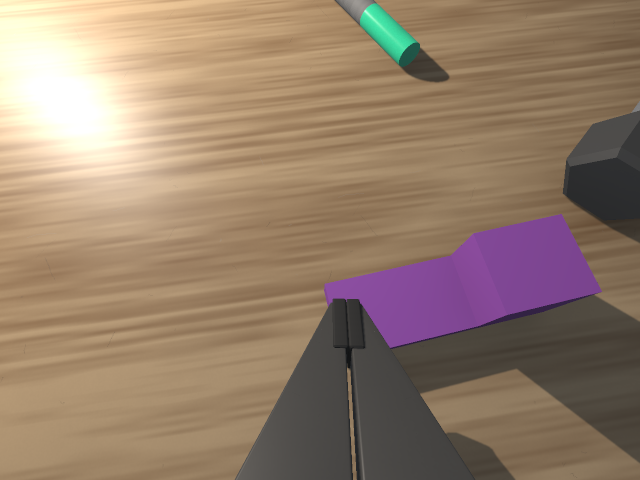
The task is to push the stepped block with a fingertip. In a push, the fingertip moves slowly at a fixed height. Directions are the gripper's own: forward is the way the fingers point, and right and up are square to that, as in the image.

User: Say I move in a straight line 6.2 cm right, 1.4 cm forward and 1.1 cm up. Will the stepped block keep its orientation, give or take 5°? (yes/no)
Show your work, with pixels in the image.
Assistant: The push goes from (345, 309) to (501, 270).
In the image, it goes mostly right.
The center of mass is at (471, 287). Projected to the push's height, it's at (489, 274).
The push's line passes through the center of mass.
Pushing right, through the center of mass, slides it with almost no turn.
Answer: yes

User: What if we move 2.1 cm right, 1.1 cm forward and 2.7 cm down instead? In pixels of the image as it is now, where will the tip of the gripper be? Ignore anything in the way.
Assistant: (388, 340)

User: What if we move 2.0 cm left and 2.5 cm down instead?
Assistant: (292, 354)
